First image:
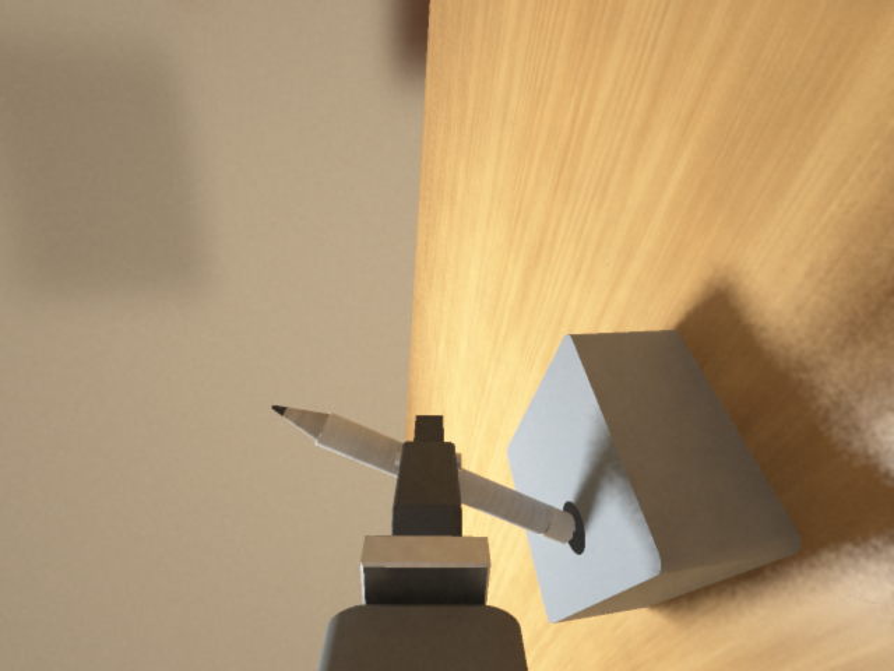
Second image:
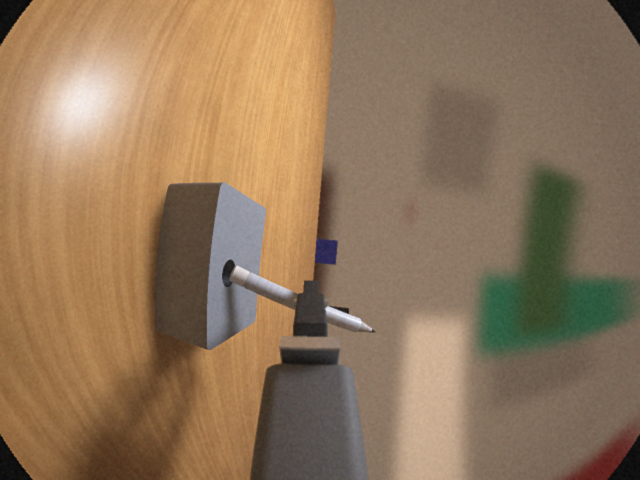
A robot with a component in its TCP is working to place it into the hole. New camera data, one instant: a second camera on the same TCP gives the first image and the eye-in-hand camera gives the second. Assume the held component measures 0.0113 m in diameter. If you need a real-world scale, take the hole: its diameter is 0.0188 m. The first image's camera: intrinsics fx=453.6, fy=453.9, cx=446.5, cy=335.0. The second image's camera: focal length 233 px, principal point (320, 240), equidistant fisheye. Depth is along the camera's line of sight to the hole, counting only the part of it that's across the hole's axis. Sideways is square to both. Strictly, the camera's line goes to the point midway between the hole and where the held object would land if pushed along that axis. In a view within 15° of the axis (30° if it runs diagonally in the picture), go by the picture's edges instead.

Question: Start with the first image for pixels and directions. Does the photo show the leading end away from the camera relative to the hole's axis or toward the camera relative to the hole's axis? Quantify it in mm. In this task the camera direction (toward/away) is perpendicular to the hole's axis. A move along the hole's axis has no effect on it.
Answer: away, 1 mm

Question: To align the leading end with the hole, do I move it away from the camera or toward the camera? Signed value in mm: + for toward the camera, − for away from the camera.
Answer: 1

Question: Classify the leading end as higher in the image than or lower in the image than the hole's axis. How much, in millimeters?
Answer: 0 mm

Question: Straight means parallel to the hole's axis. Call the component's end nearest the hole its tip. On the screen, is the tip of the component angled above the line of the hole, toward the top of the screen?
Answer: No

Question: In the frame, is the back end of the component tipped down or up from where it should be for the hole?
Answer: up

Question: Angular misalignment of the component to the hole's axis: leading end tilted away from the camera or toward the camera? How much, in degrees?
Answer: away, 15°

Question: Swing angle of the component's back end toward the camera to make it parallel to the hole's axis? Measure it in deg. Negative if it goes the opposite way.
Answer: -15
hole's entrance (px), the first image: (573, 527)
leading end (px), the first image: (567, 529)
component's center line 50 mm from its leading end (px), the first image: (449, 480)
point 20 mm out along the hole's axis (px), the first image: (522, 534)
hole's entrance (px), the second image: (229, 273)
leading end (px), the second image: (232, 272)
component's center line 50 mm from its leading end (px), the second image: (299, 303)
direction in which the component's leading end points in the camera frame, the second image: [-0.88, -0.44, -0.21]
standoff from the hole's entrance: 2 mm
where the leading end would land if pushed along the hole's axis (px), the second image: (229, 272)
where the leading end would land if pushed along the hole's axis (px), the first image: (572, 528)

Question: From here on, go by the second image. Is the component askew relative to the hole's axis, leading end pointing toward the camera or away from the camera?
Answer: toward

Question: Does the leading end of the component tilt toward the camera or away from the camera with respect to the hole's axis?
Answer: toward
